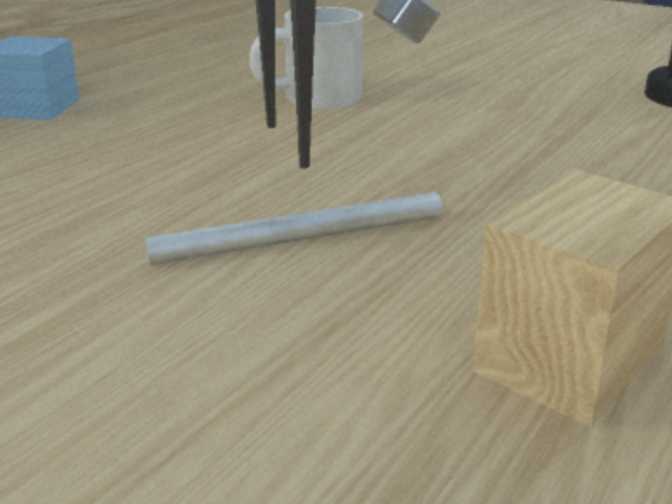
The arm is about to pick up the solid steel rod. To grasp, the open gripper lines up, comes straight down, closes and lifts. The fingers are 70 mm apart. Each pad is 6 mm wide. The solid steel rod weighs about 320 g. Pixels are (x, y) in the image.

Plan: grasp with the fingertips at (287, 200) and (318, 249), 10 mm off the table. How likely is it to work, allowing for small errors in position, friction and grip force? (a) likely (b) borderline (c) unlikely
b
